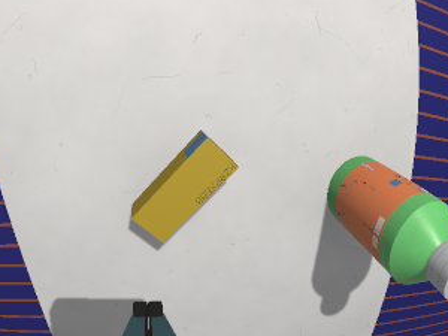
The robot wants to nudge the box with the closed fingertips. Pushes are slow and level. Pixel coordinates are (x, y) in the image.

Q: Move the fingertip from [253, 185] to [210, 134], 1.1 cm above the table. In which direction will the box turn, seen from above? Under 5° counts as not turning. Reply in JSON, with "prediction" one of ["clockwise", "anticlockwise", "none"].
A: {"prediction": "anticlockwise"}
